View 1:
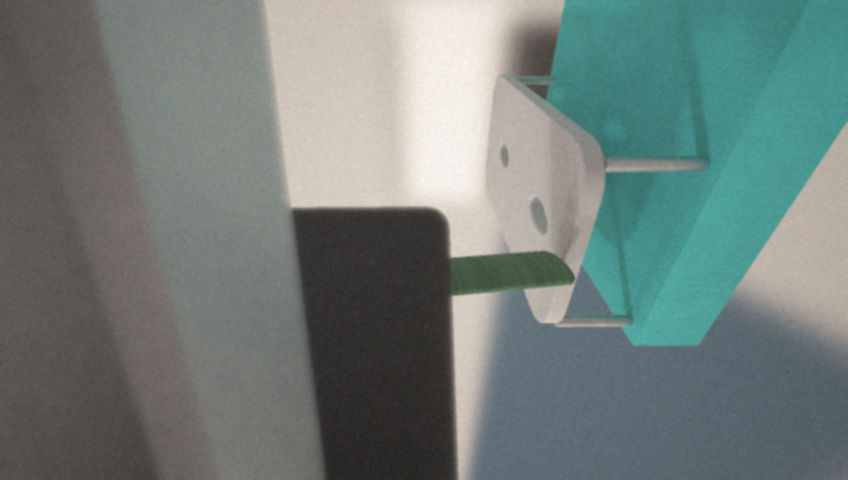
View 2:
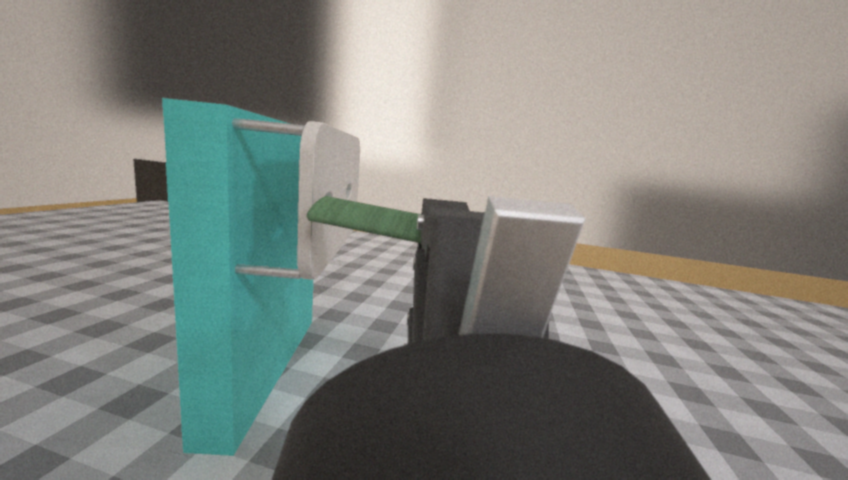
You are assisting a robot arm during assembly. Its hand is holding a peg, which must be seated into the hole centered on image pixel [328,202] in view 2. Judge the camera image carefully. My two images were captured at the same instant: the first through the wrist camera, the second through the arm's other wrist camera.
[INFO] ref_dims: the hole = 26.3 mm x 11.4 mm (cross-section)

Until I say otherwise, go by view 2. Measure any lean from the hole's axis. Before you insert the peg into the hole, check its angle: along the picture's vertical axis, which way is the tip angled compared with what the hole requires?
Up
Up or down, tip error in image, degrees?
Up 5°
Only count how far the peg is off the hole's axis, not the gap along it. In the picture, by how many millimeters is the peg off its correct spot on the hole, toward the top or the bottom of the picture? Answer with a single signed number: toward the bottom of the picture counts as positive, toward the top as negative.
+3 mm
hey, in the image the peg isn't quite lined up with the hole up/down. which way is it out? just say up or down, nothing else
down
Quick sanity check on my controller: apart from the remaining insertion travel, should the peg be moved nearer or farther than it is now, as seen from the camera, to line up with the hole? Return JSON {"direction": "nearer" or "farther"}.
{"direction": "farther"}
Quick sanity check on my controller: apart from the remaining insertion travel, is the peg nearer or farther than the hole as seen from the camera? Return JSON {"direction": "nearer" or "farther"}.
{"direction": "nearer"}
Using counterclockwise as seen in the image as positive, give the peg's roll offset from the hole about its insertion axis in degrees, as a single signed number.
15
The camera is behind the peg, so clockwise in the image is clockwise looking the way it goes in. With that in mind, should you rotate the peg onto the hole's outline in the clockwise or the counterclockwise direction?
Rotate it in the clockwise direction.
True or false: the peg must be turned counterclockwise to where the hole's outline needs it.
False
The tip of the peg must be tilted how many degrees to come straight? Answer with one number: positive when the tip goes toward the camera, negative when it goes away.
+11°
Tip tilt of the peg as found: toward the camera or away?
As found, the tip is tilted 11° away from the camera.
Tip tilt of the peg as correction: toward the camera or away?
As correction, the tip should be tilted 11° toward the camera.
